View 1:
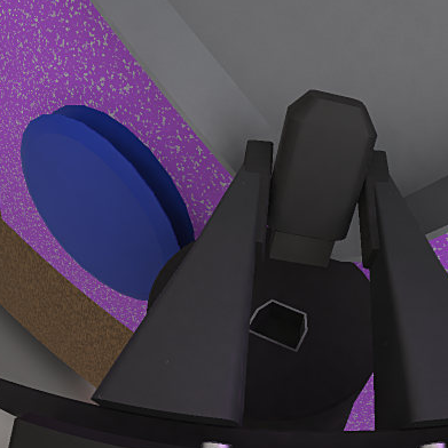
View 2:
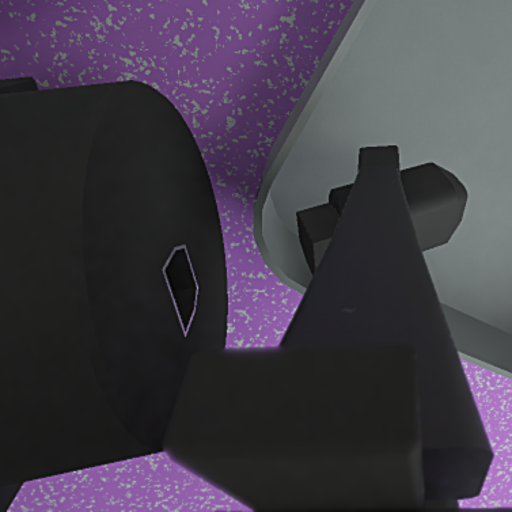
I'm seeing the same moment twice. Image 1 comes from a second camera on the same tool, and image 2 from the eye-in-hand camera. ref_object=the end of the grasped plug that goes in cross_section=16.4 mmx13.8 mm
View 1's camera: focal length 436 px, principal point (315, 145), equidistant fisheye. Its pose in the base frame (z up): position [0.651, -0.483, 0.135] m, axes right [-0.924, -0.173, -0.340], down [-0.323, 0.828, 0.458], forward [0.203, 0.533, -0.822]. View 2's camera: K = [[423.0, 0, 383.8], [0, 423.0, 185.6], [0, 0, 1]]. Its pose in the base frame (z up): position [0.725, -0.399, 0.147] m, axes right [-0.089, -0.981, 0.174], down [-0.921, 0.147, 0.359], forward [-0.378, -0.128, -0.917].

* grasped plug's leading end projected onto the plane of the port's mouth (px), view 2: (189, 264)
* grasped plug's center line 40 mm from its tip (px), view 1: (331, 120)
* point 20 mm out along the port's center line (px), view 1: (287, 286)
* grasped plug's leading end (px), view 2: (305, 245)
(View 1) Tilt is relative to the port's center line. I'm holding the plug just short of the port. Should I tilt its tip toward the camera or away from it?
Away from the camera.
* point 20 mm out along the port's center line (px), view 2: (269, 269)
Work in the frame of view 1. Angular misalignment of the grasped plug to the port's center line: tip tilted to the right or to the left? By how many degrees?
left, 2°
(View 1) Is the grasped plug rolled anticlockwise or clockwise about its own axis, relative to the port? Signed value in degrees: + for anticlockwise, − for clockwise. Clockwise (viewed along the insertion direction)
22
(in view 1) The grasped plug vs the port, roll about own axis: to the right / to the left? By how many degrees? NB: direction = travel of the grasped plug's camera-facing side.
right, 22°
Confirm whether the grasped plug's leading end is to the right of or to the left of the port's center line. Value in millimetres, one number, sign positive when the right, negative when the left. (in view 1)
0.5
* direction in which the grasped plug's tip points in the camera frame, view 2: [-0.90, 0.25, -0.36]
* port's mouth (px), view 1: (279, 323)
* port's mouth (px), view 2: (183, 284)
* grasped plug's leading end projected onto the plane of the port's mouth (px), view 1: (284, 307)
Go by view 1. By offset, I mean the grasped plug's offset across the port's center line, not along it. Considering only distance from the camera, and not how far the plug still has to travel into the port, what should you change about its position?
Move it closer to the camera
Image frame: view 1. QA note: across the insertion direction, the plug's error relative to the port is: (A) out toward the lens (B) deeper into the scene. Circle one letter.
B
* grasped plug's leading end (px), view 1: (297, 250)
